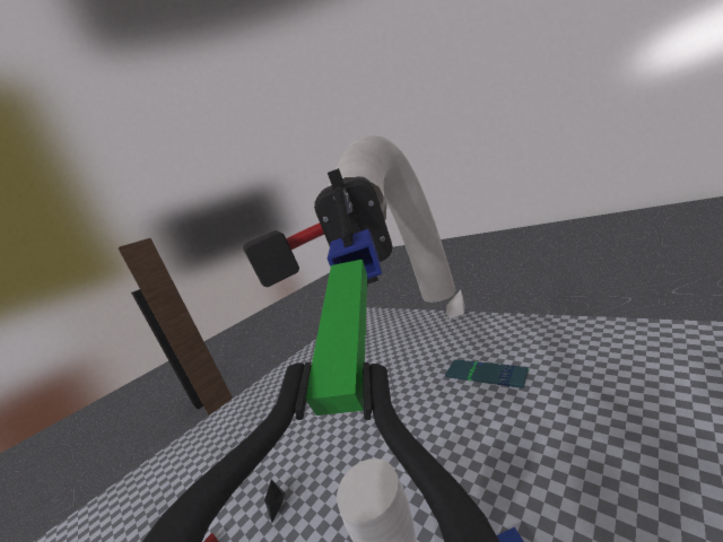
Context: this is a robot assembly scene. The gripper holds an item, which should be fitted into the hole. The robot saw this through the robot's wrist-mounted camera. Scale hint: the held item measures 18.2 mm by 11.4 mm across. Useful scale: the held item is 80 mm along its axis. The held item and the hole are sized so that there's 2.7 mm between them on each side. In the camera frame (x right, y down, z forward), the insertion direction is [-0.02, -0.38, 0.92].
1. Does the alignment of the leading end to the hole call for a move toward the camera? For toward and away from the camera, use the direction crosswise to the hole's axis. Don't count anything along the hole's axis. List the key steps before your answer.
Leading end at [349, 270], hole at [354, 265]
Gap along the axis ≈ 17.2 mm
Pushed straight in, it lands at [349, 259]
Its miss has a component of 5.9 px toward the camera
Scale that way ≈ 1.5 px/mm
Offset = 5.9 / 1.5 = 3.9 mm
Answer: No
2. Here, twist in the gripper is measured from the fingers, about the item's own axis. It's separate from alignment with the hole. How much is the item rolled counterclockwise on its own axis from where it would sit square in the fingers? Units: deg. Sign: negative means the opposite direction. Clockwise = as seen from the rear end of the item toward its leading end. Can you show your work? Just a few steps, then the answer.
Across its leading end, its midline runs from [334, 273] to [364, 267]
Square in the fingers, that would run from [333, 269] to [365, 271]
So it's rolled about 16° counterclockwise
Answer: 16
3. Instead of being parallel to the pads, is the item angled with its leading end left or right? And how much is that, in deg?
Right, 3°
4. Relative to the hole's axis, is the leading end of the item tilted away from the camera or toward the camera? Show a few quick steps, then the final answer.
If it were straight, the item would be seen about 23° from end-on
It's seen about 37° from end-on
Its rear end leans 37 - 23 = 14° away from the camera, so its leading end points toward the camera
Answer: Toward
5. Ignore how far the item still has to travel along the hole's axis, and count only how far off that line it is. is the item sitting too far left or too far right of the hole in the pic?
too far left
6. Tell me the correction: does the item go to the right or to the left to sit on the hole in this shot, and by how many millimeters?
To the right, 3.1 millimeters
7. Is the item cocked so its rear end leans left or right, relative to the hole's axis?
Left
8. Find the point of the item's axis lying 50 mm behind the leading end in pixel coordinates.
[341, 339]
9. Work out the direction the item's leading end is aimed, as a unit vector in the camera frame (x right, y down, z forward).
[0.03, -0.60, 0.80]
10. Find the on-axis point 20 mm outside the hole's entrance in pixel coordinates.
[354, 278]
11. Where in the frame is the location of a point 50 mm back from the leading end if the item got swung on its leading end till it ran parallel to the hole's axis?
[347, 316]
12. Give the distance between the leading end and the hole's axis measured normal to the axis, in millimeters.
5.0 mm
